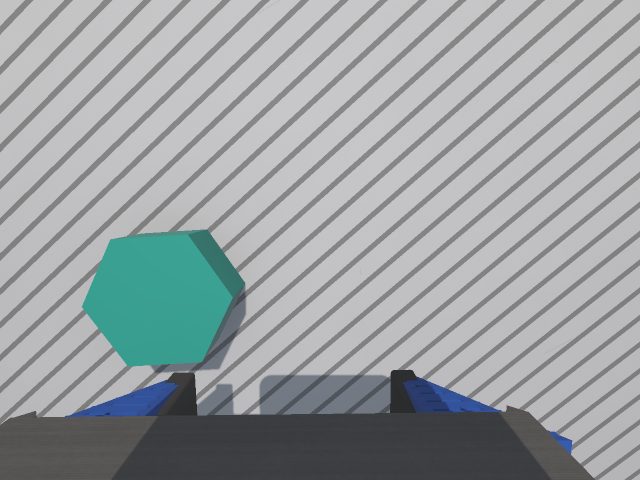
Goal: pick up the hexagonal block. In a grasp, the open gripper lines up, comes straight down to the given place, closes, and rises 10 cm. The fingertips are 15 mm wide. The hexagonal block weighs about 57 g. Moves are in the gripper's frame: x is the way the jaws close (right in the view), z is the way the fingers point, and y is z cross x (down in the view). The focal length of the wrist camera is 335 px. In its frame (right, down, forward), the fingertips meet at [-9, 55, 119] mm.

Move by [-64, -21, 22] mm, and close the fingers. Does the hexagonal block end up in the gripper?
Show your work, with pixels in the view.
Open fingertips: [57, 320] and [224, 318]
Their height above the table: 27 mm
Way in: clear.
Between the pads: nothing. They close 3 mm short of it.
Answer: No.

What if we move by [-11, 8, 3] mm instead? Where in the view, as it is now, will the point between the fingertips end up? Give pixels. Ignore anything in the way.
[266, 411]

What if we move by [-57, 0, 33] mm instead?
[173, 354]

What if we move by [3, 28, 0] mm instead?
[301, 467]

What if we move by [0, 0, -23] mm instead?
[287, 442]
